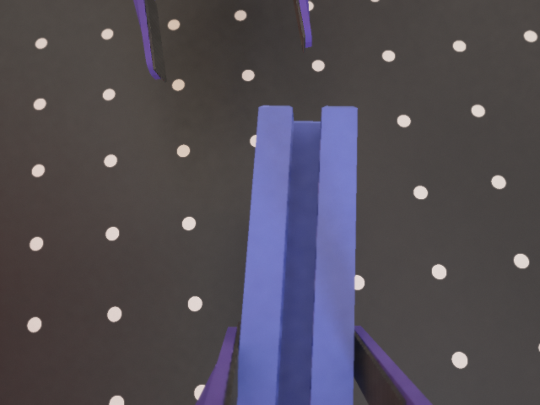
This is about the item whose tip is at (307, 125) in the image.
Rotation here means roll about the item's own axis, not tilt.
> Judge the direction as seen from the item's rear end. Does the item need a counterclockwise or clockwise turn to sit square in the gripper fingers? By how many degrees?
Clockwise, 8°

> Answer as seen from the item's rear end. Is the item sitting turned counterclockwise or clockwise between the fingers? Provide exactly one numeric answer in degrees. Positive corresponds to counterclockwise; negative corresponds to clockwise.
+8
